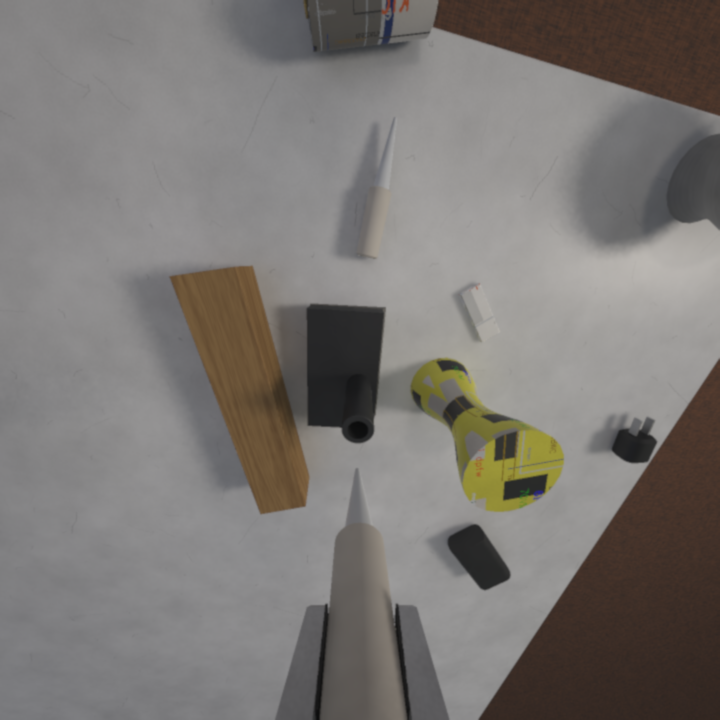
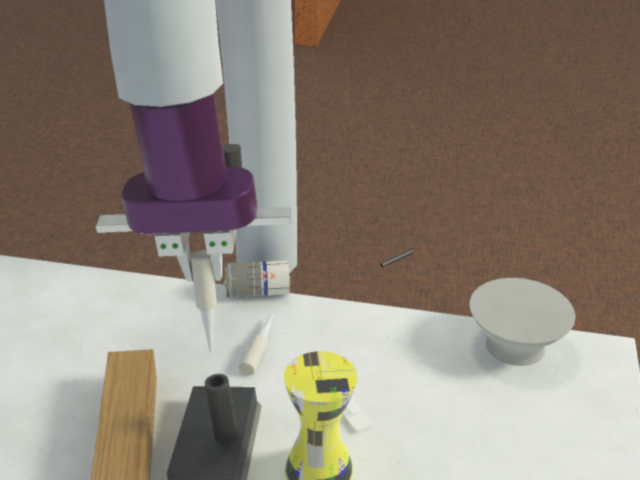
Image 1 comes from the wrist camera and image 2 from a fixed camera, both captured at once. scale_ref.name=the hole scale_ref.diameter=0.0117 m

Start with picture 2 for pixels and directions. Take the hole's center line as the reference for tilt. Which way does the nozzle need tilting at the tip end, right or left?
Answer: Right
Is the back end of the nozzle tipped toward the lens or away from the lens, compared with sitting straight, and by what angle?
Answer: Away from the lens, 10°
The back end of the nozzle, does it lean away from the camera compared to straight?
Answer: Yes
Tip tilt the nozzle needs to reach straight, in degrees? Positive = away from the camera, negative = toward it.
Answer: +10°
